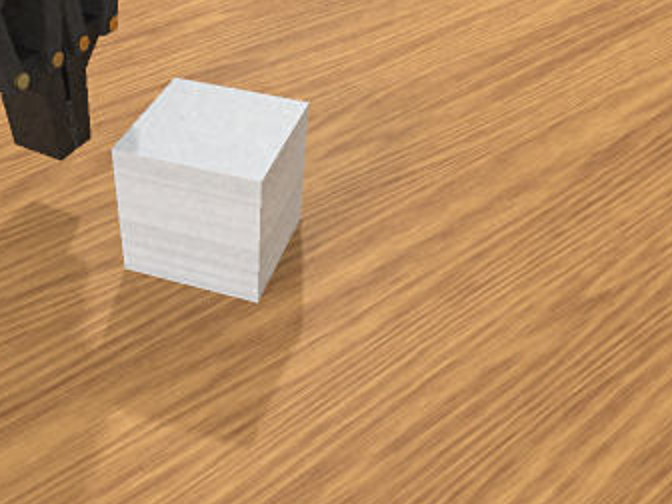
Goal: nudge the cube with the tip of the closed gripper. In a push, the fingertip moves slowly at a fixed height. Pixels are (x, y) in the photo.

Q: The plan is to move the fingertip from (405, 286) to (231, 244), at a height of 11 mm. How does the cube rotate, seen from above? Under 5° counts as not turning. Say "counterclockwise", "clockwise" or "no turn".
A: clockwise
